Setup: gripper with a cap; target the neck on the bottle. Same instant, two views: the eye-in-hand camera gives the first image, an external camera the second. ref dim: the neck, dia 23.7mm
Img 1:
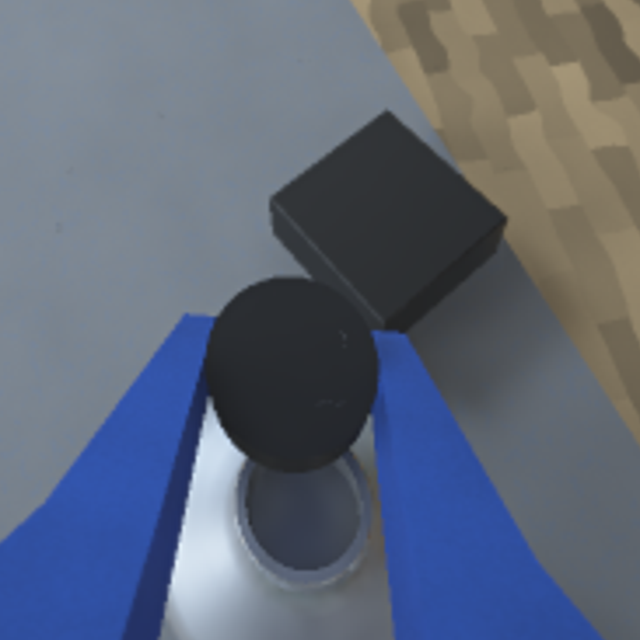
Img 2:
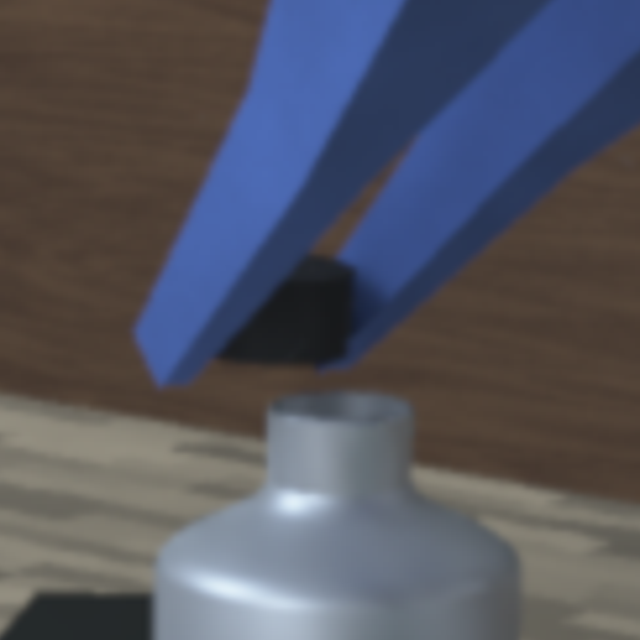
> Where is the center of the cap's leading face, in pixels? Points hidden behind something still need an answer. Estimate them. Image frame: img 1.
(290, 382)
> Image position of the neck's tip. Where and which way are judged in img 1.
(302, 501)
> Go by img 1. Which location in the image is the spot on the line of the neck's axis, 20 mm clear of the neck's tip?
(299, 478)
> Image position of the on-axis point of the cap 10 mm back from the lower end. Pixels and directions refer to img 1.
(290, 368)
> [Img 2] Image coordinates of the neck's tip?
(341, 406)
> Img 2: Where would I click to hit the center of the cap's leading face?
(264, 348)
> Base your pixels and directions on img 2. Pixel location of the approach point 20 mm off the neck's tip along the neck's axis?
(343, 283)
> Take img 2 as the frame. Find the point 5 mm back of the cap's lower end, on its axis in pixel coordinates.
(266, 318)
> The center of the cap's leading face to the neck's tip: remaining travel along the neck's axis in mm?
7.0 mm
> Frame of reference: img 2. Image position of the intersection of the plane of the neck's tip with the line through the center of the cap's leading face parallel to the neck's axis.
(264, 390)
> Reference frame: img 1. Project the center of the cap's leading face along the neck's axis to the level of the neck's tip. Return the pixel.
(291, 393)
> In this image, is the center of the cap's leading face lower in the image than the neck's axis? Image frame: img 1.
no
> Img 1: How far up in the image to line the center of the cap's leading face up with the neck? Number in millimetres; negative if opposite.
-17.2
